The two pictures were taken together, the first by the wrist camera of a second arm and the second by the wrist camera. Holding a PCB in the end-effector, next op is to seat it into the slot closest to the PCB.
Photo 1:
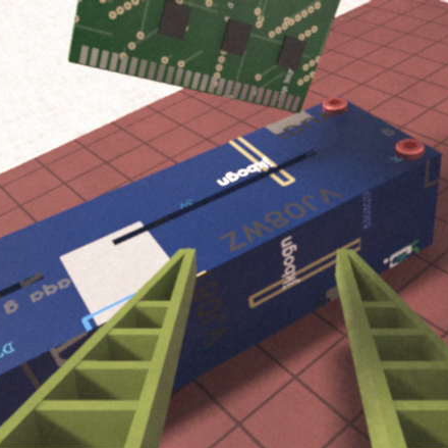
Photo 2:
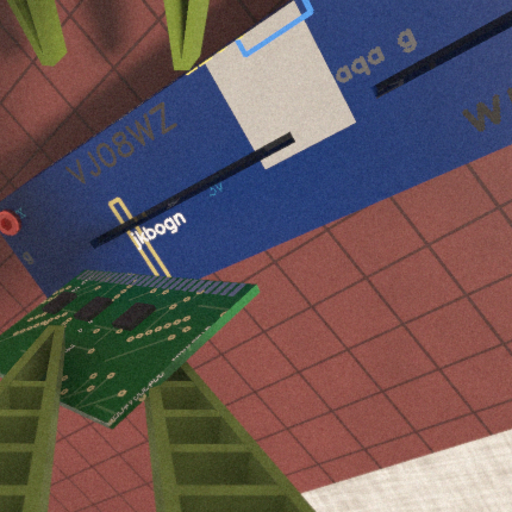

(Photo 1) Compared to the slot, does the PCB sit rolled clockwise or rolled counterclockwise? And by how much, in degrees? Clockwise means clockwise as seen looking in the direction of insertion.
Clockwise, 10°
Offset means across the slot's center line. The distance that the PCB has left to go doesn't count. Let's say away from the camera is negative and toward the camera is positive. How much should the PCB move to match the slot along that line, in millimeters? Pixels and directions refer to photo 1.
+7.9 mm
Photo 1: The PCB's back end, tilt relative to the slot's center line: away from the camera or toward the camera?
Away
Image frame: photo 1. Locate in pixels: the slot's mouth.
x=221, y=194
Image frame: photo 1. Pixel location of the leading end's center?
x=194, y=89
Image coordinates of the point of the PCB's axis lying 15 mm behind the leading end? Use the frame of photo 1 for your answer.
x=213, y=21
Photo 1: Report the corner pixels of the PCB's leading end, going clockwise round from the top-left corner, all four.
x=70, y=61, x=294, y=111, x=297, y=113, x=71, y=63
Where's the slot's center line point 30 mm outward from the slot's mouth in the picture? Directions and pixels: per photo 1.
x=197, y=76
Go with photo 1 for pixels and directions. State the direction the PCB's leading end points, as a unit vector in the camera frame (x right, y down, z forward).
[-0.32, 0.84, 0.43]
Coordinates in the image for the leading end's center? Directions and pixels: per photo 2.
x=157, y=278
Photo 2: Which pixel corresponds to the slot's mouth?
x=180, y=197
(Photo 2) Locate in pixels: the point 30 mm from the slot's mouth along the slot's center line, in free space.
x=132, y=257
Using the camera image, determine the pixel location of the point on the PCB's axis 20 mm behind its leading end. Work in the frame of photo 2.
x=85, y=337
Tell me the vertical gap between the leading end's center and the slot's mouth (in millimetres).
23.6 mm
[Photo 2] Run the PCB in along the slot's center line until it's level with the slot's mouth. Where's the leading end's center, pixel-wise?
x=191, y=229
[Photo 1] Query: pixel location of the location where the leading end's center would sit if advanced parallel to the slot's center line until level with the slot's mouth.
x=212, y=177
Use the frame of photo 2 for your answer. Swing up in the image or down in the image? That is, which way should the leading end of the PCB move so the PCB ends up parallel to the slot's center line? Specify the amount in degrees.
Down, 15°
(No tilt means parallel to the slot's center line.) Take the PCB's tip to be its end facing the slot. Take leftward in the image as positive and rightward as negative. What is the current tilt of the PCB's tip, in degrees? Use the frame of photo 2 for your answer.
-23°
